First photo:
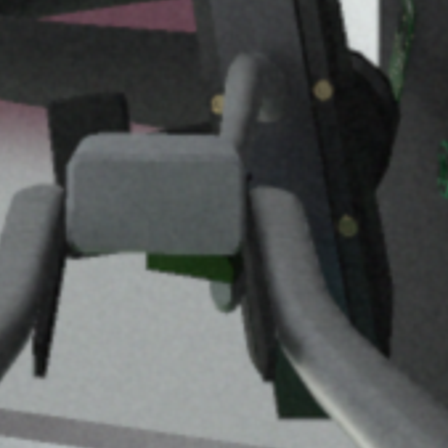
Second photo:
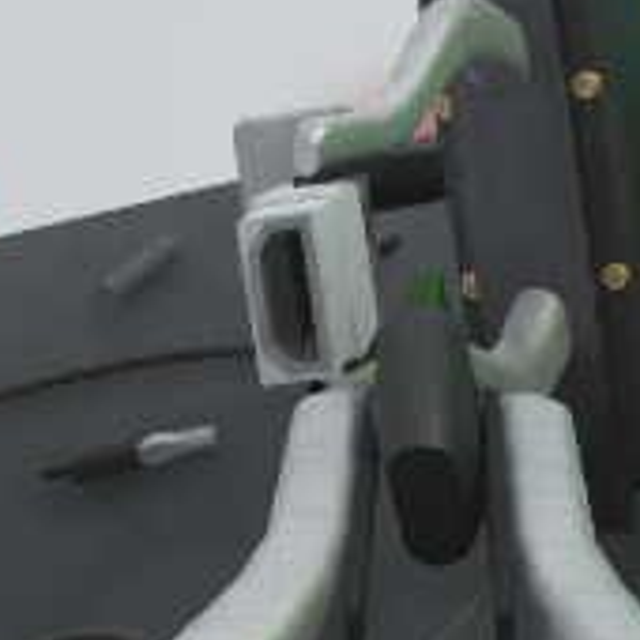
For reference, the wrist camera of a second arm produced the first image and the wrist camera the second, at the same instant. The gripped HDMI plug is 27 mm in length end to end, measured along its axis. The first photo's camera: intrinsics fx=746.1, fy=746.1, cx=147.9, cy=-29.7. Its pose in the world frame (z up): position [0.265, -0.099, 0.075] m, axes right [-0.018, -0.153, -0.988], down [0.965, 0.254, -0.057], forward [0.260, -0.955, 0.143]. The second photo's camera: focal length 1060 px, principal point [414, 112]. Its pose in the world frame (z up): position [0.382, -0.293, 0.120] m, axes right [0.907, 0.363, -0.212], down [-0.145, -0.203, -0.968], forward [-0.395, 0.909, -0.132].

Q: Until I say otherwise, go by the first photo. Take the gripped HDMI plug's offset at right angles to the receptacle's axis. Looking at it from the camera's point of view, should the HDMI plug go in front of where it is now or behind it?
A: front
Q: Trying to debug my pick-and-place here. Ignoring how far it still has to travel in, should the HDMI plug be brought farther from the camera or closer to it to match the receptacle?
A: Closer
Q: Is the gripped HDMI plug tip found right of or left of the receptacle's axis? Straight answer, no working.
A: right
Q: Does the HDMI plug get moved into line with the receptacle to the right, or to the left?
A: left
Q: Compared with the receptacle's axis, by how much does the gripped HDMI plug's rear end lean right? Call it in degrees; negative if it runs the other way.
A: +19
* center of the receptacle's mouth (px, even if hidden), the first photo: [156, 163]
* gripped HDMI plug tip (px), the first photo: [189, 262]
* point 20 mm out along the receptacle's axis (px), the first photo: [156, 140]
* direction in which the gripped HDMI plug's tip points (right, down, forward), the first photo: [-0.33, -0.06, -0.94]
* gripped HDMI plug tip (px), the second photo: [433, 331]
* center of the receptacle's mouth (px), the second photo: [287, 297]
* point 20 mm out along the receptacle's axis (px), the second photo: [241, 342]
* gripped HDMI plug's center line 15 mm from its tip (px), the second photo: [431, 418]
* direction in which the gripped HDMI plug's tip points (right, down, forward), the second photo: [0.02, -0.34, 0.94]
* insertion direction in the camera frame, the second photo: [0.08, -0.02, 1.00]
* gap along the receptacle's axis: 2.3 mm
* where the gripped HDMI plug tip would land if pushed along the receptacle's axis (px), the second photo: [434, 326]
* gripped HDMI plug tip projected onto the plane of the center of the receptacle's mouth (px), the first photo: [189, 268]
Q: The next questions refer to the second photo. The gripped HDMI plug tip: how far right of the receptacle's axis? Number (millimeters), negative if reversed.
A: +15.8
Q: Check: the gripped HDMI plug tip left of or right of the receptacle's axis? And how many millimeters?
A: 15.8 mm right
